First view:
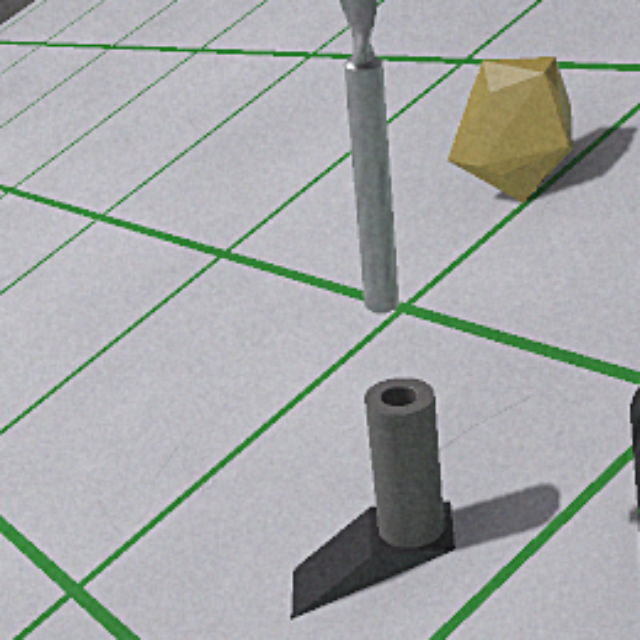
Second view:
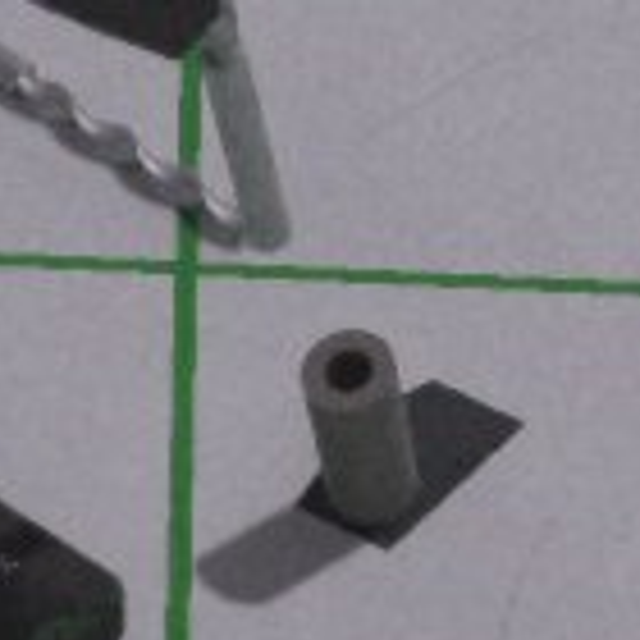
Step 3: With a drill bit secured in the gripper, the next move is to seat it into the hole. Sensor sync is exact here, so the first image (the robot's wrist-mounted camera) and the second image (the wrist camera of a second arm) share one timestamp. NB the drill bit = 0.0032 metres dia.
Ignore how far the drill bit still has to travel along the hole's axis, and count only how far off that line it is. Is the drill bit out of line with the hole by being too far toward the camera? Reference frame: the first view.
Yes

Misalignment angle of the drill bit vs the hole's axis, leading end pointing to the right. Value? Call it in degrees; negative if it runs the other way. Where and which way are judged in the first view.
-1

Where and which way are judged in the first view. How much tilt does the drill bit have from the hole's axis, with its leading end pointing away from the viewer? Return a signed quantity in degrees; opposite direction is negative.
0
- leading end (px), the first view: (382, 307)
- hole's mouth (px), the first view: (399, 395)
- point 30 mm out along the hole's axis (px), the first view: (372, 102)
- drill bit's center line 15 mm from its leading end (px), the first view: (370, 149)
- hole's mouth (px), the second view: (347, 370)
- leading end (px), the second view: (270, 236)
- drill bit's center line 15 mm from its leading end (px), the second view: (238, 115)
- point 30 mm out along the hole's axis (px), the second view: (296, 131)
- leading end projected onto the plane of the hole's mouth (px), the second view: (293, 334)
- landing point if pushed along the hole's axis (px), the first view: (393, 425)

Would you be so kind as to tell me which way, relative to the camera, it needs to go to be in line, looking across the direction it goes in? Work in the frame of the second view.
Toward the camera

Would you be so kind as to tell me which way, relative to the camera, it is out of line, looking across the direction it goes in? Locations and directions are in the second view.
Away from the camera
